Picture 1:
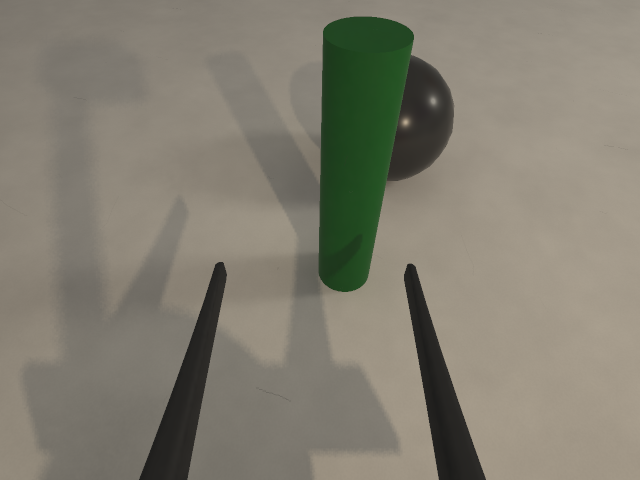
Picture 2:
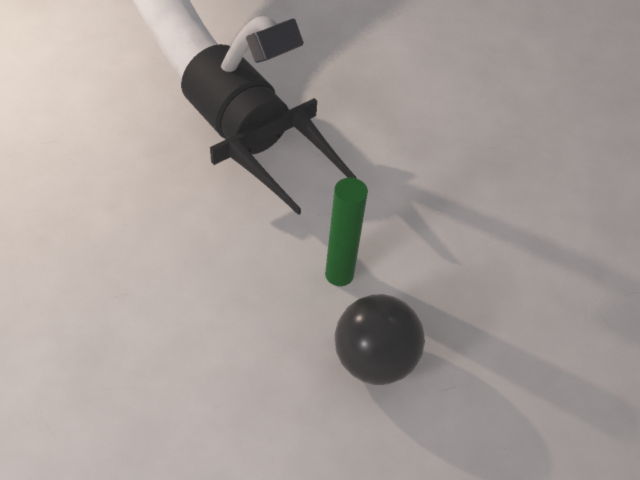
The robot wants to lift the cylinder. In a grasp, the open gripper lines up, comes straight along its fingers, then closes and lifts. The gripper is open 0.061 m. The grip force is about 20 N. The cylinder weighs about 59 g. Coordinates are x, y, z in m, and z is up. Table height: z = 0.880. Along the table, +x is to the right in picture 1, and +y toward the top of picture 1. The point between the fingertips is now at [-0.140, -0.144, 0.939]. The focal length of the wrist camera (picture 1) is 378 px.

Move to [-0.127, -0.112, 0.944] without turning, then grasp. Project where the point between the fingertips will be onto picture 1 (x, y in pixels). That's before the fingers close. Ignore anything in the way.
[352, 196]

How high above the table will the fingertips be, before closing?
0.064 m

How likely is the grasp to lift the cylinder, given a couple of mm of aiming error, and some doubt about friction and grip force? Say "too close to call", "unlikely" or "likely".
unlikely

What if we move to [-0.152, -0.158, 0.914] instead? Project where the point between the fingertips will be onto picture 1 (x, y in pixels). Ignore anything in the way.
[283, 341]

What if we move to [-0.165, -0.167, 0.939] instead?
[232, 330]

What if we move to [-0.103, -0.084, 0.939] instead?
[400, 161]

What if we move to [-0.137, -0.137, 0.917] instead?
[323, 288]
